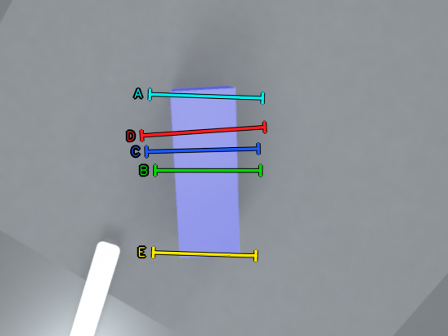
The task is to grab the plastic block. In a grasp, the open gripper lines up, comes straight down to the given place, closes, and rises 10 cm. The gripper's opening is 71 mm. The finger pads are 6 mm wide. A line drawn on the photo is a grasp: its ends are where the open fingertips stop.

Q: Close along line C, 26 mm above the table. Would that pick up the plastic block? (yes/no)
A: yes
